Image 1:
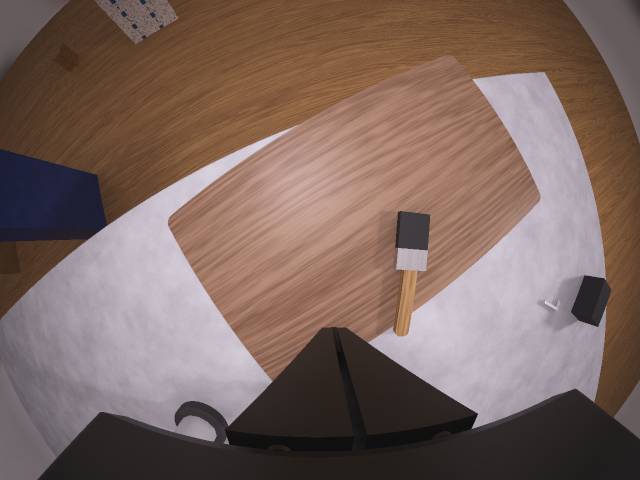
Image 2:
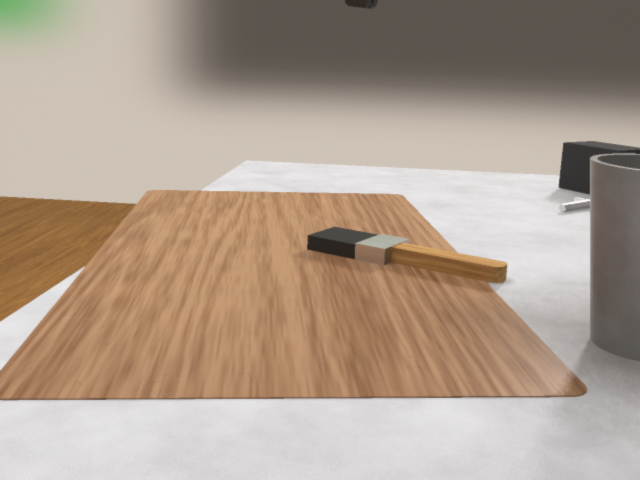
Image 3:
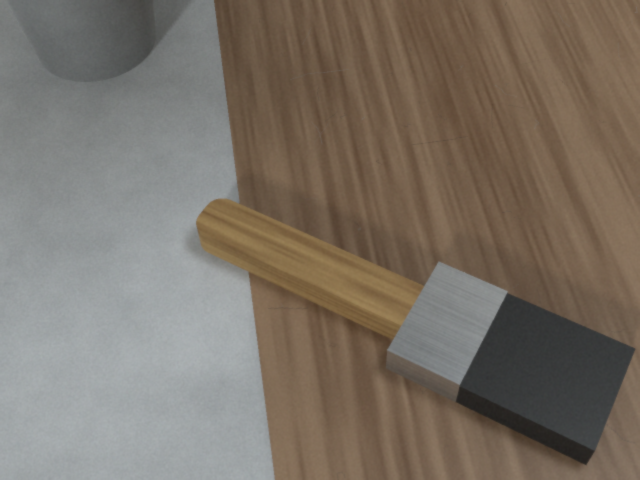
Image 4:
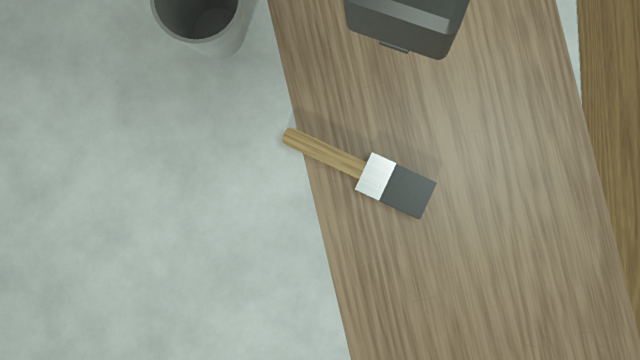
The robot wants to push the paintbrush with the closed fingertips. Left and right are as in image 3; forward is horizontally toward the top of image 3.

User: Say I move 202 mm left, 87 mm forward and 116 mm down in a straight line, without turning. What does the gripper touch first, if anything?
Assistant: The cup
